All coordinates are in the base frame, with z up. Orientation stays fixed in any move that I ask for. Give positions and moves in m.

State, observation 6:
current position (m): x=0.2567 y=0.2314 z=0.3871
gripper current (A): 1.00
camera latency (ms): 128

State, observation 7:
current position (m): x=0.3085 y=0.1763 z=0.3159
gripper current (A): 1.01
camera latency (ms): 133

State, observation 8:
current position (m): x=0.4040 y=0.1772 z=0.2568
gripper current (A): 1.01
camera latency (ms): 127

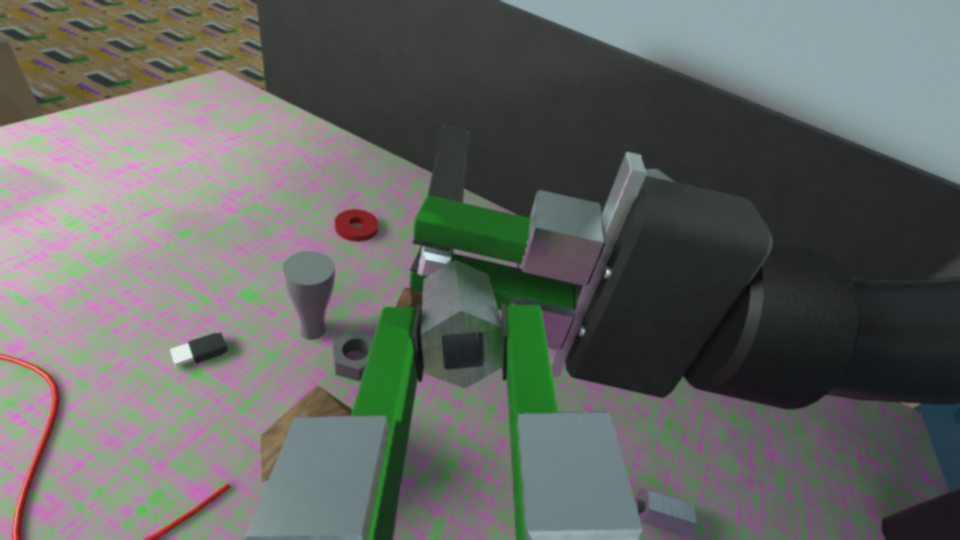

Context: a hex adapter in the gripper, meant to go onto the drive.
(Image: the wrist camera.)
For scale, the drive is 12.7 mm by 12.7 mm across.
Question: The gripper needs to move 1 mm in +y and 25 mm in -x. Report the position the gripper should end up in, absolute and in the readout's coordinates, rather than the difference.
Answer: x=0.3790 y=0.1782 z=0.2568
